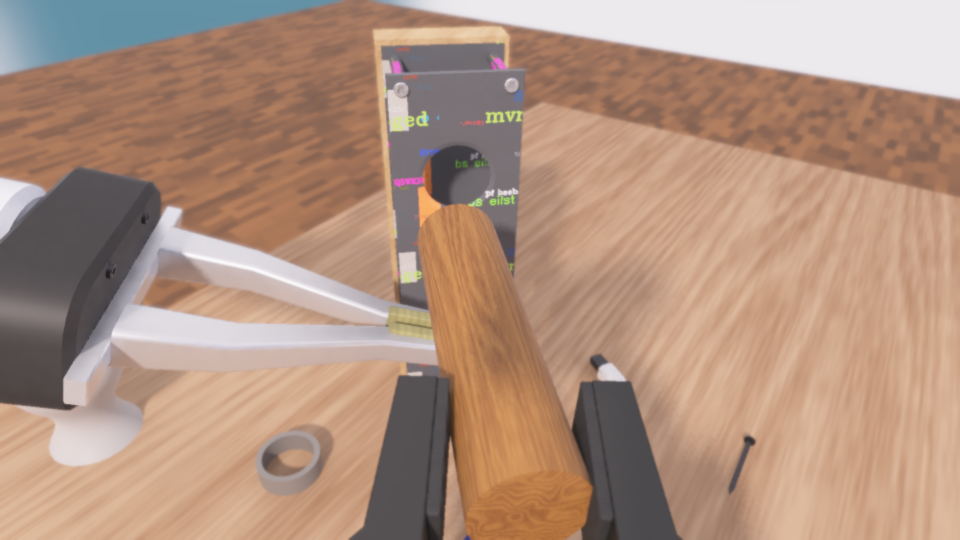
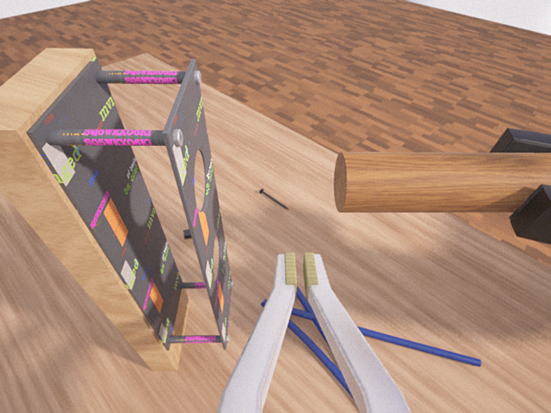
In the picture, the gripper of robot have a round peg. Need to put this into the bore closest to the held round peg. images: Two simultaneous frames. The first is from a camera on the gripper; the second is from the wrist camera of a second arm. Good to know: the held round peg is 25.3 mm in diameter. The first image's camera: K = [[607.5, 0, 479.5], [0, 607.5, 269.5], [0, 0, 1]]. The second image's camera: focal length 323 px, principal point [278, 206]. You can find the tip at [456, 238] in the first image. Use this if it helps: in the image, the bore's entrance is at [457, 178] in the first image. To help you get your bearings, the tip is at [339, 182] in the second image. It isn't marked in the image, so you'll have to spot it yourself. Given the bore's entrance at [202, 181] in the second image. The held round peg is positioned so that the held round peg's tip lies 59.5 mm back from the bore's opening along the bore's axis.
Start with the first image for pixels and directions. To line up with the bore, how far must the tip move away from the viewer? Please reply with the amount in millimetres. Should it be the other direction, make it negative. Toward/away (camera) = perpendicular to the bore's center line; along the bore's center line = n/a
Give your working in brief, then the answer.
The first image: tip at [456, 238], bore at [457, 178]
The second image: tip at [339, 182], bore at [202, 181]
Let g be the gap along the axis, d the offset away from the first image's camera, and s the offset to the right in the first image
s ≈ -6.6 mm
In the first image it looks 18.4 mm out along the axis: 0.45 g + 0.89 d + 0.03 s = 18.4
In the second image it looks 56.1 mm out along the axis: 0.98 g + 0.17 d + 0.11 s = 56.1
Solving: g = 59.6 mm, d = -9.2 mm
Answer: 9.2

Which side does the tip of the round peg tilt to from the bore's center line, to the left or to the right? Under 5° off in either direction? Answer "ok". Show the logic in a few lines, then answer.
Tip at [456, 238]
50 mm back along its center line: [483, 339]
If it were straight, that would be at [483, 339]
The difference has a component of 0.0 px to the left
At about 3.9 px/mm, that's 0.0 / 3.9 = 0.0 mm
Its back end leans asin(0.0 / 50) = 0° that way
Answer: ok

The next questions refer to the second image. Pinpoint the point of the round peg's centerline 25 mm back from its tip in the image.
[398, 182]

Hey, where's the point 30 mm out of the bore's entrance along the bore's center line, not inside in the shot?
[269, 181]

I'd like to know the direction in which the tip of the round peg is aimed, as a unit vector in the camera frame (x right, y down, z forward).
[-1.00, 0.00, -0.03]

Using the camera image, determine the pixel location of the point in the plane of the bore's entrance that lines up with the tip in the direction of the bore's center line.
[197, 182]

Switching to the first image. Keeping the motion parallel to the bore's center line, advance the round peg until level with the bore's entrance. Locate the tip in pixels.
[435, 162]
